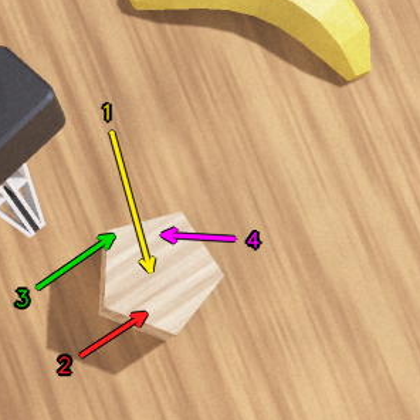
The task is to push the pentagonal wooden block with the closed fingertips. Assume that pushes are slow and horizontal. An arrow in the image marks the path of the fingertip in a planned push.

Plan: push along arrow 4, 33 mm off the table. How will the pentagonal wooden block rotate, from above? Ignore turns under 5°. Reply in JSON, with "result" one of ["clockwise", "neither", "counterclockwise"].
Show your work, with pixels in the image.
The push goes from (233, 238) to (163, 234).
In the image, it goes mostly left.
The center of mass is at (154, 276).
The push's line passes above the center of mass.
Pushing left, above the center of mass, turns it counterclockwise.
Answer: {"result": "counterclockwise"}
